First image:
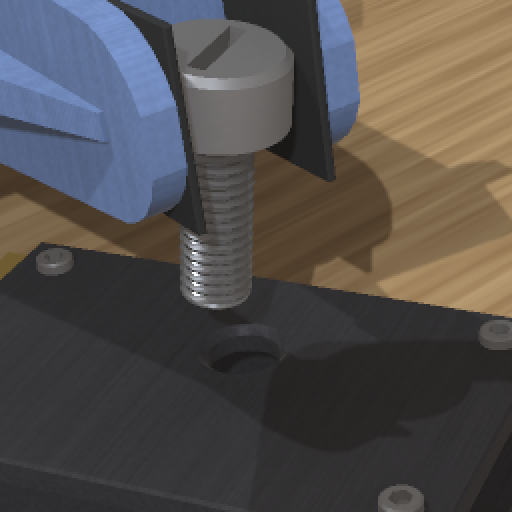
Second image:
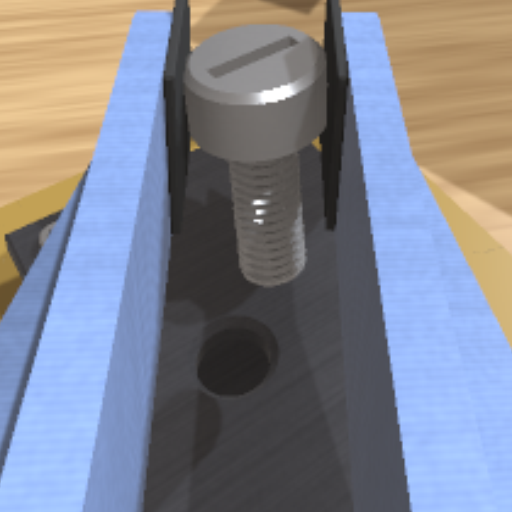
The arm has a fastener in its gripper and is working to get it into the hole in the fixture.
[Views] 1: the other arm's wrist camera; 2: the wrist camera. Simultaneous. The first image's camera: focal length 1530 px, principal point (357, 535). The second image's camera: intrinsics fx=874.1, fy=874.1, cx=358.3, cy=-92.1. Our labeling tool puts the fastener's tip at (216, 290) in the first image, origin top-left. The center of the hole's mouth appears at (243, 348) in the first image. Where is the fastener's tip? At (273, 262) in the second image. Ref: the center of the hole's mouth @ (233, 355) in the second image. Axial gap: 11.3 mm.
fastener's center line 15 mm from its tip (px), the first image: (216, 168)
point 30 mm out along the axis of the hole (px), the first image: (216, 108)
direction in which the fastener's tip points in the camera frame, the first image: [-0.07, 0.74, 0.67]
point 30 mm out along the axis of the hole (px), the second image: (225, 169)
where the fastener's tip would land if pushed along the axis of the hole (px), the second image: (273, 325)
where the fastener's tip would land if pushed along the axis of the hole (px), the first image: (226, 376)

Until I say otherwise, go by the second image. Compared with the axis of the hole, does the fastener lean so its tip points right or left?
right

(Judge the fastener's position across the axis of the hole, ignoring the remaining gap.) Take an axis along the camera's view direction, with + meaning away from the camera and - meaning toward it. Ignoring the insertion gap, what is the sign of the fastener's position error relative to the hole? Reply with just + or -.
+

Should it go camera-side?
Yes.

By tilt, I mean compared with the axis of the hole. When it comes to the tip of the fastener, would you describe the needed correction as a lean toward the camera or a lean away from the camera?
Away

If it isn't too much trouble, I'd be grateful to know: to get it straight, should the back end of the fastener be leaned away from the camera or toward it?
Toward

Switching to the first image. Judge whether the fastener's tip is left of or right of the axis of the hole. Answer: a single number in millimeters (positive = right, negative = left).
-2.3

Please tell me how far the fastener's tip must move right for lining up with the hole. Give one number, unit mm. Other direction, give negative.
2.3
